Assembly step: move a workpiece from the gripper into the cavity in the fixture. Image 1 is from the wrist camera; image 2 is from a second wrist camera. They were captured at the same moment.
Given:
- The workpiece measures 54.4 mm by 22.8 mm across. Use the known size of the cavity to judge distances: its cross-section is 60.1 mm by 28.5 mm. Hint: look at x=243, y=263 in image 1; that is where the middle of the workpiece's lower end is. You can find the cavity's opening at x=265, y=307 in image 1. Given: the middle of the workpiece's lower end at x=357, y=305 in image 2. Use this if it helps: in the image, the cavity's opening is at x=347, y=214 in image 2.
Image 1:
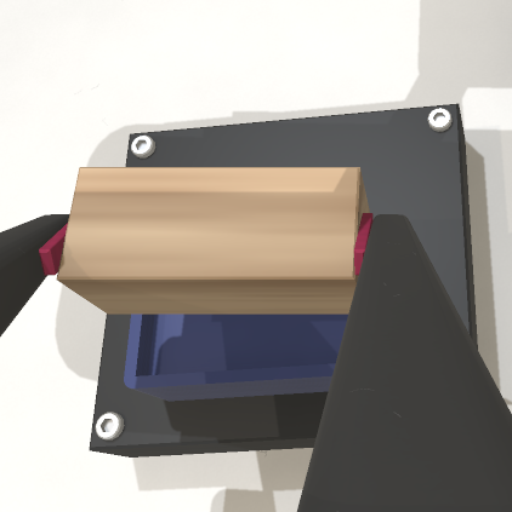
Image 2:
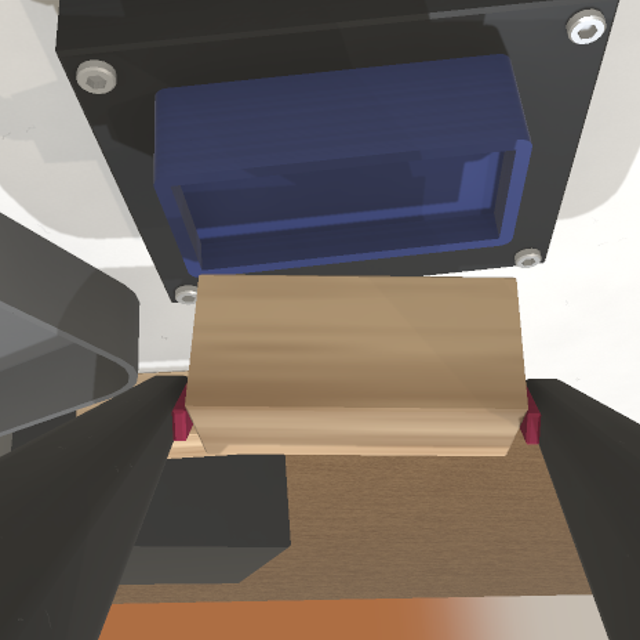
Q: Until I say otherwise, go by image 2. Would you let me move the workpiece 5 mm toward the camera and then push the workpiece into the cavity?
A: Not yet. Tilt the workpiece's tail end 6° right, pivoting on its leading end. Twist it 2° counterclockwise, as seen from its tail end. Then make that move, and slide it straight in.
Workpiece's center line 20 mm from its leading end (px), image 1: x=218, y=229
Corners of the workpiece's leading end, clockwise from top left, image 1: x=127, y=216, x=368, y=216, x=364, y=312, x=110, y=312
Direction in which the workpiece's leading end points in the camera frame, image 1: [0.00, 0.40, 0.92]
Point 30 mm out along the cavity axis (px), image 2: x=364, y=360
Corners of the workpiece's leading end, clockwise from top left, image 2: x=202, y=274, x=513, y=277, x=495, y=333, x=219, y=330
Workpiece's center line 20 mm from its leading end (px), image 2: x=356, y=408
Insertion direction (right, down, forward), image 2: [-0.10, -0.87, 0.49]
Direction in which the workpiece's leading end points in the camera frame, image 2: [0.01, -0.88, 0.48]
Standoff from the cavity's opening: 16 mm
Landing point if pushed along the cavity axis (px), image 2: x=348, y=230
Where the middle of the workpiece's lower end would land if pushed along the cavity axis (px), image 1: x=266, y=284
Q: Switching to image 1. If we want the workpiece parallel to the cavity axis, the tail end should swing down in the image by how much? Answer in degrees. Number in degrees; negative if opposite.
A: 1
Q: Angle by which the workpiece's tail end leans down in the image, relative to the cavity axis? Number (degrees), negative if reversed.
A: -1
